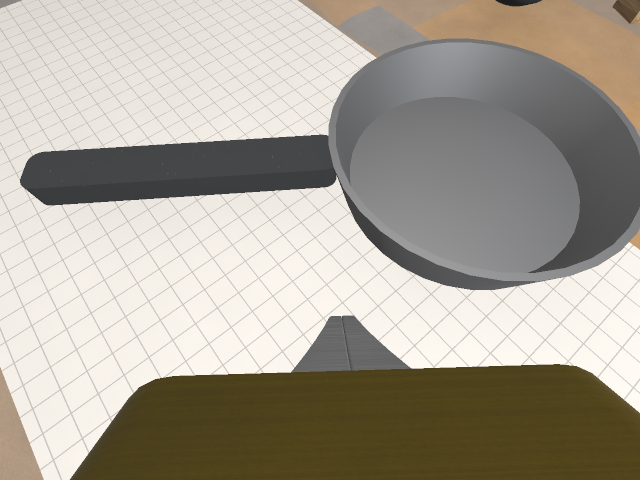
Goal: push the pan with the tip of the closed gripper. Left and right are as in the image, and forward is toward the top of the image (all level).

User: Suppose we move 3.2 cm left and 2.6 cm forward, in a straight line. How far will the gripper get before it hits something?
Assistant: All the way
